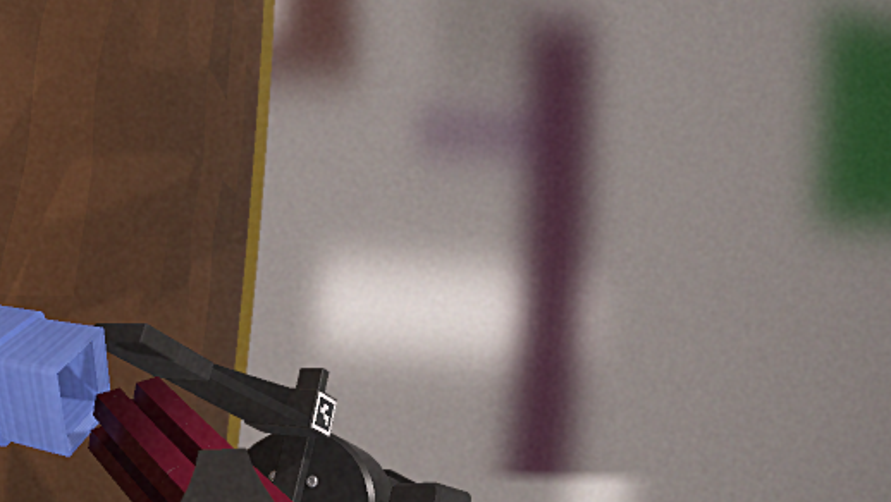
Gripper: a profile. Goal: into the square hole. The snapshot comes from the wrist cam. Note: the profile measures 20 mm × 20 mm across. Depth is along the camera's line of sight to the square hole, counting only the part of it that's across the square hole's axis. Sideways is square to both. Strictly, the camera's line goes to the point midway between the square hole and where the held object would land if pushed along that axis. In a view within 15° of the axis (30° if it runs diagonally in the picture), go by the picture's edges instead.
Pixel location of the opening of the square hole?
x=85, y=391
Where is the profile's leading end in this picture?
x=122, y=412
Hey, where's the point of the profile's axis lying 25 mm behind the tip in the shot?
x=177, y=471
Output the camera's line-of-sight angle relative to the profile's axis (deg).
54.6°
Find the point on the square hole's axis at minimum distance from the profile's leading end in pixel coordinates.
x=117, y=397
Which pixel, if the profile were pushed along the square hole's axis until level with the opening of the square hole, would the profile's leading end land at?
x=91, y=406
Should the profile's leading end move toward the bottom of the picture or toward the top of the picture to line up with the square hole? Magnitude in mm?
Up, 4.0 mm
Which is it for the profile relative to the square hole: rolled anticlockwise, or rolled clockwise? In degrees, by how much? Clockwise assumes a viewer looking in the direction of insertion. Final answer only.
Clockwise, 2.4°
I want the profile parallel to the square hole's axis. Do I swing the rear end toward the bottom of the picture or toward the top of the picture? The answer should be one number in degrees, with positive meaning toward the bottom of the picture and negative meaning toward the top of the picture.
-29.6
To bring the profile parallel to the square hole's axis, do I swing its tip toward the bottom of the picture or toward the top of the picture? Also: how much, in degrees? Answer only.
Down, 29.6°
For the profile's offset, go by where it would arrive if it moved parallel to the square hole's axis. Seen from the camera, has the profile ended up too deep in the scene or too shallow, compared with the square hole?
Too deep
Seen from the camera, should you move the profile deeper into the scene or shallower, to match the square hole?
Shallower
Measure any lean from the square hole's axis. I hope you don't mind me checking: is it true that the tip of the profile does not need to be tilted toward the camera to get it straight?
No
